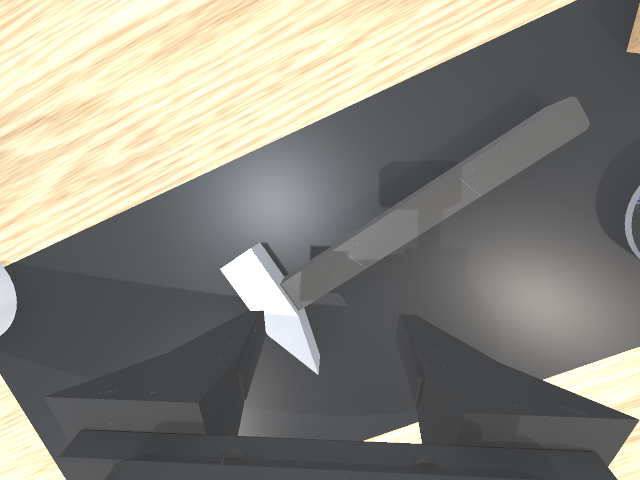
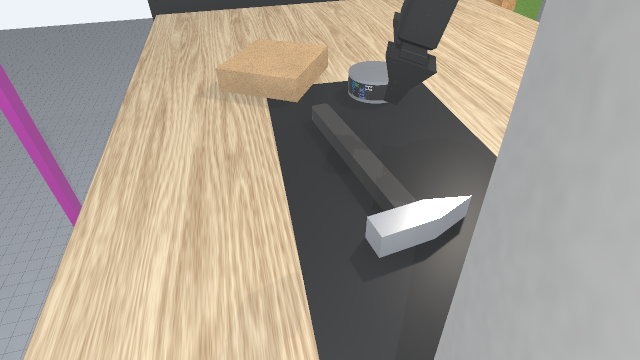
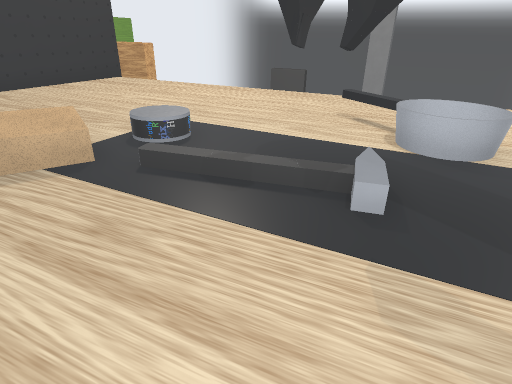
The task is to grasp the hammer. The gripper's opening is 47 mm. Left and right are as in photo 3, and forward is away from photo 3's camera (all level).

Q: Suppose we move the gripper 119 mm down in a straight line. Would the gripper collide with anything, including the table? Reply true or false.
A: true
